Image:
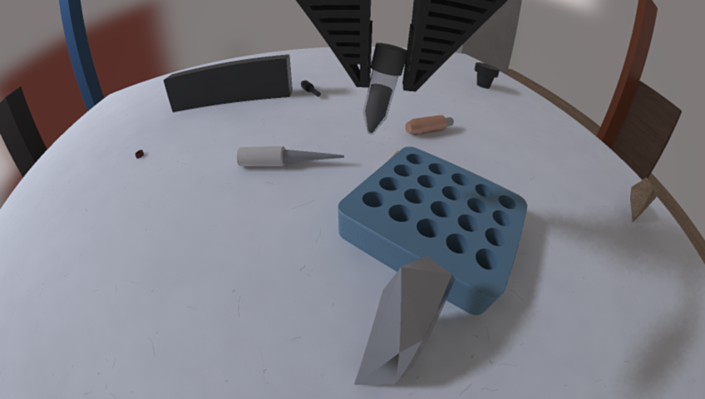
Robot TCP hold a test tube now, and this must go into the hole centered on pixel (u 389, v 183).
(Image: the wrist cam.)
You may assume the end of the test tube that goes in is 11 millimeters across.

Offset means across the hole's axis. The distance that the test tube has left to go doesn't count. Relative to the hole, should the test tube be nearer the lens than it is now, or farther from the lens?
Farther
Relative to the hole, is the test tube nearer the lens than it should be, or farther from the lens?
Nearer
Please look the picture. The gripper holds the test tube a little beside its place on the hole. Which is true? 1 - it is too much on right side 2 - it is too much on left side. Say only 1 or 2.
2
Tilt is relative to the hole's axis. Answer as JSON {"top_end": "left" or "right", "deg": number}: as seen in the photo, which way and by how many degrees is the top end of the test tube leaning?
{"top_end": "right", "deg": 9}
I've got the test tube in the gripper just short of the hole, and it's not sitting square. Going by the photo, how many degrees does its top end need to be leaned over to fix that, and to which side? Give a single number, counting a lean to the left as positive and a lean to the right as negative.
9°
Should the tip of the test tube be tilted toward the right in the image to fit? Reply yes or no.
yes
